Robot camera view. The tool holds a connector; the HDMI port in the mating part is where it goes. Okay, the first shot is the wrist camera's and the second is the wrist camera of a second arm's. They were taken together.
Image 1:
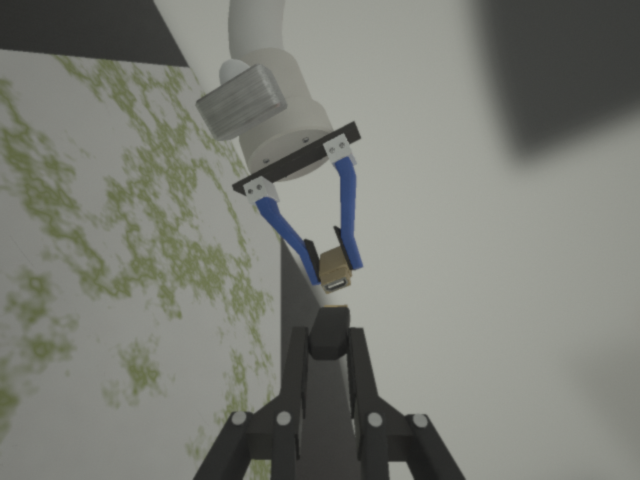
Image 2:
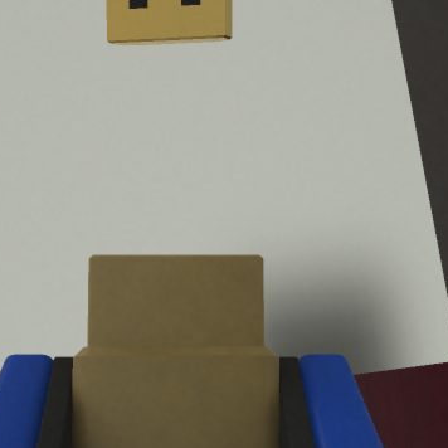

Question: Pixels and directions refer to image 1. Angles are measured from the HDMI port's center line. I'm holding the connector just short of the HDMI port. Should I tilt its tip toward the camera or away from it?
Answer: Toward the camera.
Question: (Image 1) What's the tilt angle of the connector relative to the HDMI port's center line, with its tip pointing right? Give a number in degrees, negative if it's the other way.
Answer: 7
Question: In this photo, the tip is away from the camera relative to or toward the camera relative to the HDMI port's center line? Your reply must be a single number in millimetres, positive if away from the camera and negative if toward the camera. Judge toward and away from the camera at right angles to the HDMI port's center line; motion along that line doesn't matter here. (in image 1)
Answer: -2
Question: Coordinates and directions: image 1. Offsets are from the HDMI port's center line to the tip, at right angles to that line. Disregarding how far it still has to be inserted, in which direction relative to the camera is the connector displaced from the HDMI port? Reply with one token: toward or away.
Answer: toward
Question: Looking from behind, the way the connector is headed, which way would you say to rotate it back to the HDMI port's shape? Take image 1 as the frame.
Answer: Counterclockwise.
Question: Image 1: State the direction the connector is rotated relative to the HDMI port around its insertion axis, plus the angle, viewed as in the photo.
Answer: clockwise, 20°
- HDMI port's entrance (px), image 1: (336, 285)
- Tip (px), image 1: (336, 308)
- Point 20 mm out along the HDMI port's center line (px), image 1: (336, 305)
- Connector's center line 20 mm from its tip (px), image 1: (332, 323)
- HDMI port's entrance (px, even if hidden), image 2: (175, 262)
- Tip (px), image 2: (171, 42)
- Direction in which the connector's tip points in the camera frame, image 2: [0.01, 0.99, 0.17]
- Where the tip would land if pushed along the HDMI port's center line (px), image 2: (171, 259)
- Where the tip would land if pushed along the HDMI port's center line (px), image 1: (335, 282)
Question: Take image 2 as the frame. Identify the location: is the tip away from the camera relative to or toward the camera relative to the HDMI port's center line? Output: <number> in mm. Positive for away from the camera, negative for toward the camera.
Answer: -2
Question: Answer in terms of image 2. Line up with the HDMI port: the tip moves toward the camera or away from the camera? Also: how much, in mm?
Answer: 2 mm away
